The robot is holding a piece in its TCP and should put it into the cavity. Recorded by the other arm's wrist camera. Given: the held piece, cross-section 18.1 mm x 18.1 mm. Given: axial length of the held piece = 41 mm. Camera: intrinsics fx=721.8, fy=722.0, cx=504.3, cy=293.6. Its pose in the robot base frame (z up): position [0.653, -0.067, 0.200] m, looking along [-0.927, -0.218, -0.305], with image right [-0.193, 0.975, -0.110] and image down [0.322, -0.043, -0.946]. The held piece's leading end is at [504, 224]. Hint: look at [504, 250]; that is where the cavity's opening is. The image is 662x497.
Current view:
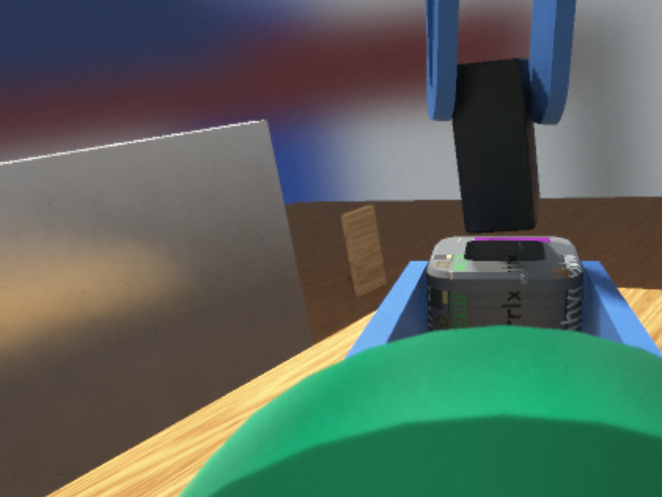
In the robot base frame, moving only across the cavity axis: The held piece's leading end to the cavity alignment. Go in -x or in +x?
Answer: +x
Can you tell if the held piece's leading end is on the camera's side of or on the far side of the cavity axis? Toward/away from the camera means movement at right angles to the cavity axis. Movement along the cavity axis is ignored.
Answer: far side
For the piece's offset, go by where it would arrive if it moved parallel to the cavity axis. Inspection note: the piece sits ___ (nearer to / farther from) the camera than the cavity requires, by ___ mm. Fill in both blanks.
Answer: Farther from, 5.6 mm
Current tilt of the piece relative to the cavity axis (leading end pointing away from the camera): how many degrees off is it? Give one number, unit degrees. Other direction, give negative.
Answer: 0
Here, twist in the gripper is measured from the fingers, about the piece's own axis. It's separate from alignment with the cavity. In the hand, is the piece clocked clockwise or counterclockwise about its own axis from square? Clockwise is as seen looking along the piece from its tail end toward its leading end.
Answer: clockwise
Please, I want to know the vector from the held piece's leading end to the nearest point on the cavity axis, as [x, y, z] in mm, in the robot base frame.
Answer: [5.5, 1.1, 0.0]
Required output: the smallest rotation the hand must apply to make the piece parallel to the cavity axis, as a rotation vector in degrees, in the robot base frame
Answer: [-6, -1, 0]
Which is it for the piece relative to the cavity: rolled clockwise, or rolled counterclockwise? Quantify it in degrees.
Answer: clockwise, 8°
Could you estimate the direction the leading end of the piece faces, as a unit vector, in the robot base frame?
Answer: [0.00, -0.01, -1.00]
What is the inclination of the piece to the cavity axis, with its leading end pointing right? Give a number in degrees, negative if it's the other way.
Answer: 6
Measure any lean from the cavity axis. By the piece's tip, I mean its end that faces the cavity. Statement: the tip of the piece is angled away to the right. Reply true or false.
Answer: true
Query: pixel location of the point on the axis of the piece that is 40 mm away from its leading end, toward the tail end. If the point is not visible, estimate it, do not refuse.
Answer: [488, 65]
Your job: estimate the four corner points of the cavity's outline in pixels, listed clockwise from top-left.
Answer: [467, 240], [542, 240], [546, 260], [462, 260]
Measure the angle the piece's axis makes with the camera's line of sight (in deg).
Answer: 78°
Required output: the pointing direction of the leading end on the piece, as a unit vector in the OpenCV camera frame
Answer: [0.10, 0.95, 0.31]
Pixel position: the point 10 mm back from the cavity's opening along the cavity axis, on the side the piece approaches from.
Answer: [504, 211]
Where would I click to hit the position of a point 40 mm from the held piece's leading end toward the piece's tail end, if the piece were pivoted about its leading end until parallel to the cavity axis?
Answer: [504, 64]
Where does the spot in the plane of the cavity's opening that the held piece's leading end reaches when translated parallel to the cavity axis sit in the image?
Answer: [504, 244]
